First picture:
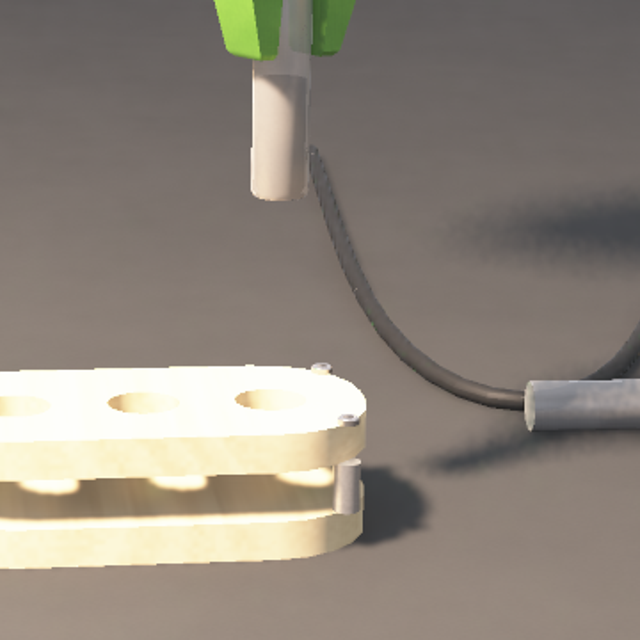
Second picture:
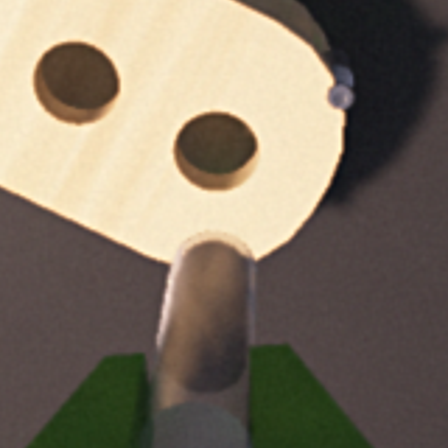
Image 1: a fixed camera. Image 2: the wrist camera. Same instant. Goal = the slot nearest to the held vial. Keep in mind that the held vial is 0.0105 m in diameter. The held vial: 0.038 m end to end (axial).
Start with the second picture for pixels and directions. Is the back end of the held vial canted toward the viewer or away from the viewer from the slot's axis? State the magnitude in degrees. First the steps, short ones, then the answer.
If it were straight, the held vial would be seen about 27° from end-on
It's seen about 27° from end-on
Its back end leans 27 - 27 = 0°
Answer: 0°

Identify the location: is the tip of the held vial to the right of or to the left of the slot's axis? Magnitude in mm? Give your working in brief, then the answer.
Tip at [214, 266], slot at [216, 152]
Gap along the axis ≈ 39.1 mm
Pushed straight in, it lands at [226, 151]
Its miss has a component of 9.7 px to the right
Scale that way ≈ 6.42 px/mm
Offset = 9.7 / 6.42 = 1.5 mm
Answer: 1.5 mm right
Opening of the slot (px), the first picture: [270, 399]
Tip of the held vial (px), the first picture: [280, 195]
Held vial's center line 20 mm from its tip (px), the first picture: [281, 86]
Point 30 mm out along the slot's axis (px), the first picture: [272, 244]
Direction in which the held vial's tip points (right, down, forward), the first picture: [-0.01, 0.94, 0.33]
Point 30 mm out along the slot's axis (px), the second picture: [206, 234]
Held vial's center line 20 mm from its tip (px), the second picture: [205, 351]
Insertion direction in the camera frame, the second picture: [0.05, -0.37, 0.93]
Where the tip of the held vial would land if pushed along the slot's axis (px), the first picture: [276, 398]
